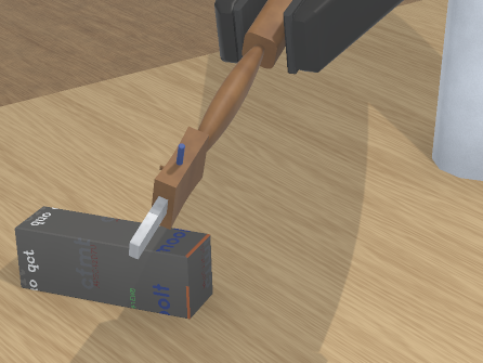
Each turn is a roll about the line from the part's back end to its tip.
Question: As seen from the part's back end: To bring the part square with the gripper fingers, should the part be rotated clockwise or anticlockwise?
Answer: Clockwise
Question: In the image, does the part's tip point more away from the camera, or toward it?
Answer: Toward
